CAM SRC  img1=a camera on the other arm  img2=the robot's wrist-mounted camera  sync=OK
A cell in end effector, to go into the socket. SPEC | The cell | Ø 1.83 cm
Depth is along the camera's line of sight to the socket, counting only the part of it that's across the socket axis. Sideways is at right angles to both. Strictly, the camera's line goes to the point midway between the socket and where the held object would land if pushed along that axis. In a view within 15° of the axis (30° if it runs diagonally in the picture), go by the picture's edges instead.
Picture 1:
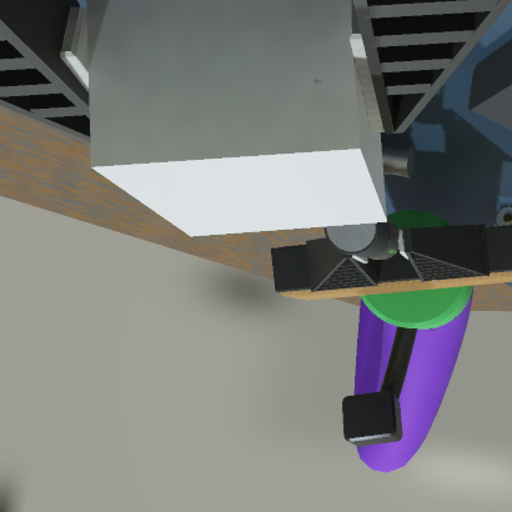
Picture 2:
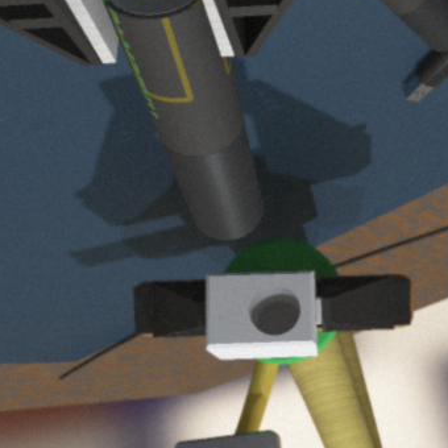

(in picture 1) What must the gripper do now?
Swing the cell's rear end 9° to the left and 12° nearer to the camera, pivoting on its tip. Shift the cell 11.2 mm to the left and 8.1 mm nearer to the camera. Then slide it straight in.
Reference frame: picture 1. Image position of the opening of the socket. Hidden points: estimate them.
(262, 171)
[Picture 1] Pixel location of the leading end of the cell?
(351, 226)
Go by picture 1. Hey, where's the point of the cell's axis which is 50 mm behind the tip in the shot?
(375, 236)
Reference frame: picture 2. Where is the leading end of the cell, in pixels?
(228, 211)
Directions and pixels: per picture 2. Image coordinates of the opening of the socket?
(274, 310)
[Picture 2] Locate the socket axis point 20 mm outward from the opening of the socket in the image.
(269, 298)
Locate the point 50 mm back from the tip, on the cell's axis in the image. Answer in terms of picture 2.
(178, 54)
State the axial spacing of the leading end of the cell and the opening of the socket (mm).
69.7 mm
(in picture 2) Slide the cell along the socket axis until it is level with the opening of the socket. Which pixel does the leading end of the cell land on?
(258, 278)
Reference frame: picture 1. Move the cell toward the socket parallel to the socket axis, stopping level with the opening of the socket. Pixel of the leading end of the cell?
(287, 113)
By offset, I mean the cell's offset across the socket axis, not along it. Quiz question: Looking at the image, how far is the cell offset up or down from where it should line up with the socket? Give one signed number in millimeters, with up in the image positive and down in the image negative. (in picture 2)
+12.2 mm
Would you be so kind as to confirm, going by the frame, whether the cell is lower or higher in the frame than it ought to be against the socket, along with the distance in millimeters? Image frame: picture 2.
Higher, 12.2 mm
